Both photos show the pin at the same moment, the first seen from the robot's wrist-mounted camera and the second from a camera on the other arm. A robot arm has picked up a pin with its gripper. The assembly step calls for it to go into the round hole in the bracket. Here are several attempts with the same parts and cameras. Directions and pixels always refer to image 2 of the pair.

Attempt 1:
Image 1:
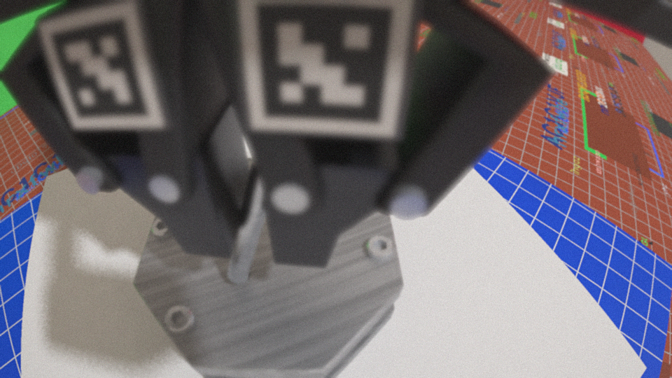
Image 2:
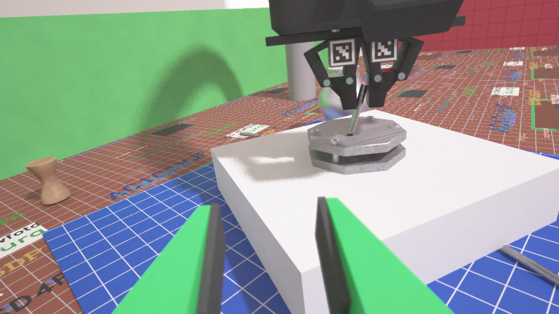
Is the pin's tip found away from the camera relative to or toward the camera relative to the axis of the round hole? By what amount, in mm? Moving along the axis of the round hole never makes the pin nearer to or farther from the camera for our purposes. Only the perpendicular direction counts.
2.2 mm toward
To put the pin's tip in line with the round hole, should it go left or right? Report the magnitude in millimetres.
1.1 mm left
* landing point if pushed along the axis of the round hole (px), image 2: [351, 135]
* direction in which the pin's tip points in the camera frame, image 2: [-0.21, 0.93, 0.30]

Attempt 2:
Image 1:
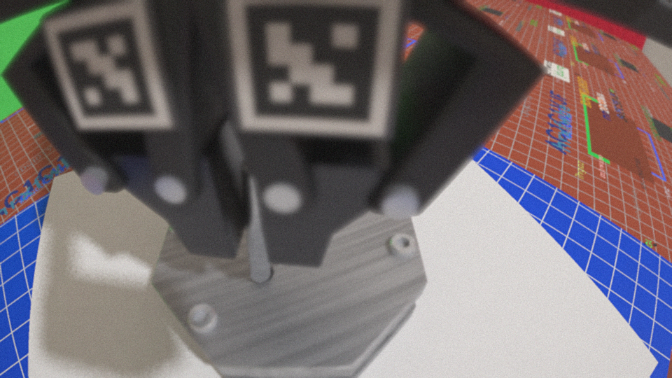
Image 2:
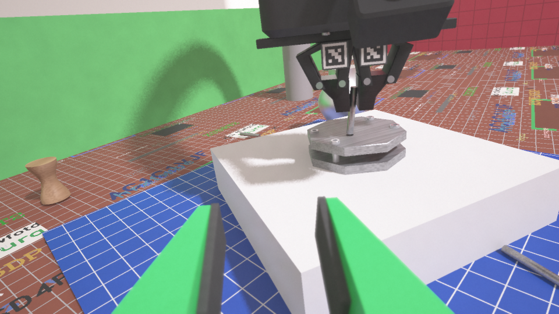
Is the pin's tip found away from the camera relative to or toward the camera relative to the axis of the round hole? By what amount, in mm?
1.5 mm toward
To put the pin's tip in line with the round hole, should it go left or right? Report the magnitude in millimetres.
0.0 mm
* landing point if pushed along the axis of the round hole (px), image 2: [349, 135]
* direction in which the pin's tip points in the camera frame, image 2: [-0.01, 0.92, 0.40]
